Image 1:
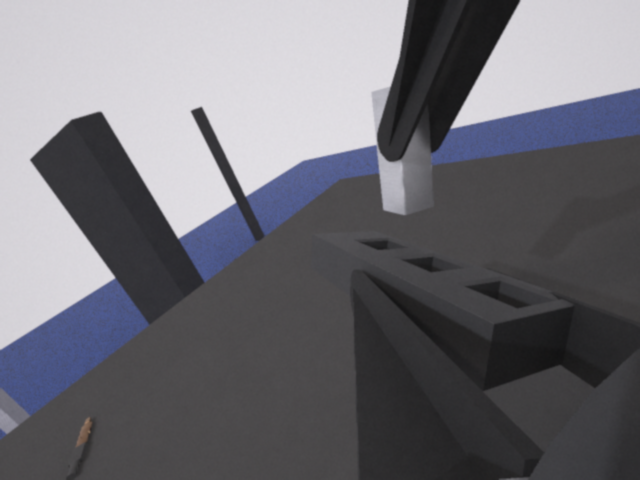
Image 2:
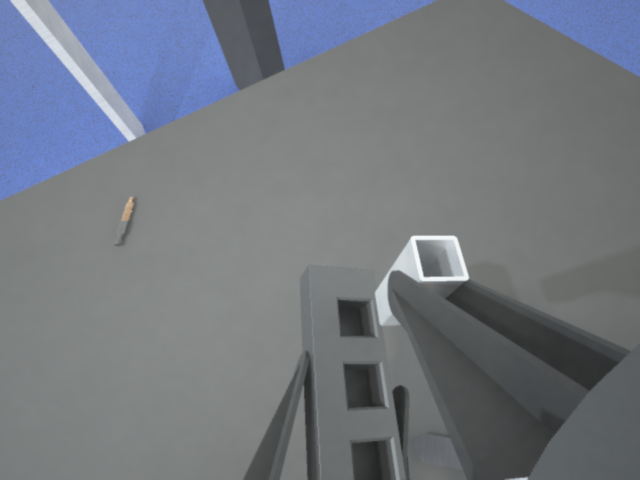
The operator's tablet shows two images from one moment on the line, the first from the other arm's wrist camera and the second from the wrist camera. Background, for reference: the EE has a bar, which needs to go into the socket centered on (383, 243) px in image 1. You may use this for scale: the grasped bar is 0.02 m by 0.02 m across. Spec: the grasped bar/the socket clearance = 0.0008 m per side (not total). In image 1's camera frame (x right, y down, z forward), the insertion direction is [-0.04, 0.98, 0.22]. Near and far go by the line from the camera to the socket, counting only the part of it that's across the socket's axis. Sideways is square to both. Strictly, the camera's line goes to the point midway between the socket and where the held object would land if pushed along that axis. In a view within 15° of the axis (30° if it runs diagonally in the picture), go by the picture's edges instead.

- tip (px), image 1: (408, 208)
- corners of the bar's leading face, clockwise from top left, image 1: (382, 209), (410, 201), (435, 206), (405, 215)
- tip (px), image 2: (394, 307)
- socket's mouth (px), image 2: (357, 317)
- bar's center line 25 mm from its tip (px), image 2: (409, 291)
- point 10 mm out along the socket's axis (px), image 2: (364, 311)
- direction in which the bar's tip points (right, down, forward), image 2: [-0.10, 0.49, 0.86]
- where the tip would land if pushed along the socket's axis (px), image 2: (378, 317)
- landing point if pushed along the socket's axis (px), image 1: (404, 241)
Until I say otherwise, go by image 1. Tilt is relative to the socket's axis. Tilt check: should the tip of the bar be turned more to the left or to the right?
left
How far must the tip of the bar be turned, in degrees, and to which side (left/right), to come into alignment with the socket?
10 degrees, left
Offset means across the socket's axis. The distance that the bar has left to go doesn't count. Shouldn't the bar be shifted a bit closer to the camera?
Yes
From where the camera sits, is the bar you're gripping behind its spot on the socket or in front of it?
Behind
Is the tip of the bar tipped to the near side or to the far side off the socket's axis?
far side
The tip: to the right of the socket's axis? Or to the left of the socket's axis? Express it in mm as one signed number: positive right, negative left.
11.1
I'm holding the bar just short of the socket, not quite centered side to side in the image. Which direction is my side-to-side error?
Rightward.
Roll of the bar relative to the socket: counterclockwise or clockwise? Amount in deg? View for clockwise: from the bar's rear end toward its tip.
0 deg
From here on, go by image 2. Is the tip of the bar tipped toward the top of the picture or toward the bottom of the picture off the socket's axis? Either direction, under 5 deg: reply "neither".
down
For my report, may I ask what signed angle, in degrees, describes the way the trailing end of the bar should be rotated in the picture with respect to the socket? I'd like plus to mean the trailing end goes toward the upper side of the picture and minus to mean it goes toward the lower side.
-7°
